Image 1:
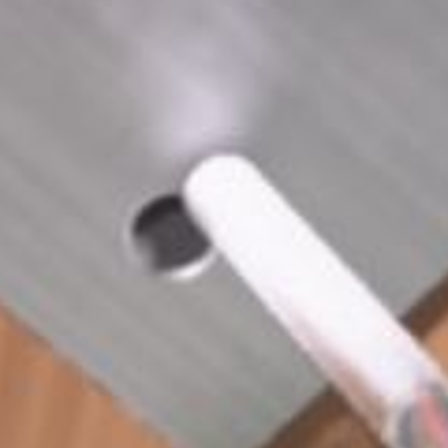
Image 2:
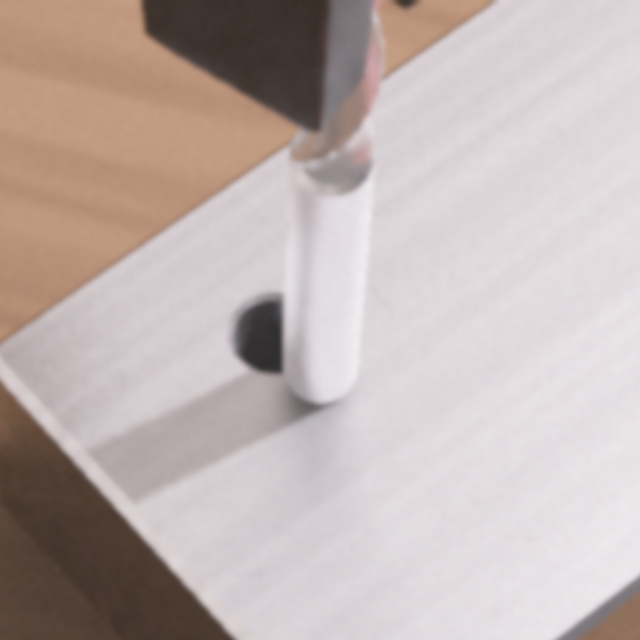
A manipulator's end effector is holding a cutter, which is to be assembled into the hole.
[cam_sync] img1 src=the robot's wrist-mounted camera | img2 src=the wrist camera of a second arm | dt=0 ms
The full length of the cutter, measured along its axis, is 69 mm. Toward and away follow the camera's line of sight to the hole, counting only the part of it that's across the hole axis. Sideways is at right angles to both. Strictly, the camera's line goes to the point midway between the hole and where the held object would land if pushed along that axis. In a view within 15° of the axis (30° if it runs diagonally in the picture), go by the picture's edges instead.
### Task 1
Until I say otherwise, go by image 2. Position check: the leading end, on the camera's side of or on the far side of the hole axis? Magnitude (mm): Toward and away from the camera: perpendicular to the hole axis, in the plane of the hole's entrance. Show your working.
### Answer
Image 2: leading end at [320, 370], hole at [274, 333]
Image 1: leading end at [219, 188], hole at [174, 234]
Let g be the gap along the axis, d the offset away from image 2's camera, and s the offset to the right in image 2
s ≈ 2.8 mm
In image 2 it looks -2.1 mm out along the axis: 0.51 g + 0.86 d - 0.01 s = -2.1
In image 1 it looks 3.3 mm across the axis (right is positive): -0.97 d + 0.25 s = 3.3
Solving: g = 0.5 mm, d = -2.7 mm
=> camera's side, 2.7 mm
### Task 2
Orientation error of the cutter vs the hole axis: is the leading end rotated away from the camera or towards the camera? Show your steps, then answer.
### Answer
If it were straight, the cutter would be seen about 30° from end-on
It's seen about 21° from end-on
Its tail end leans 30 - 21 = 9° towards the camera, so its leading end points away from the camera
=> away
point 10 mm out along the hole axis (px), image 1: [201, 309]
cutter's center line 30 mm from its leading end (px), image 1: [421, 415]
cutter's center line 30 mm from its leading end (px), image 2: [331, 162]
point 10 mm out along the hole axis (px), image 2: [276, 243]
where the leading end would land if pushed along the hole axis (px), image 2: [319, 374]
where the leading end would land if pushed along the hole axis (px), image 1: [217, 185]
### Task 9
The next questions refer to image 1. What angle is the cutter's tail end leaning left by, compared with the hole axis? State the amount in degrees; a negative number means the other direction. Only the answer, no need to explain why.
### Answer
-9
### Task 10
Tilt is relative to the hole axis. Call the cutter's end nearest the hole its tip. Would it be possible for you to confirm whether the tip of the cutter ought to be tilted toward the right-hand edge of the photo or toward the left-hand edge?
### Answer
It ought to be tilted toward the right-hand edge.
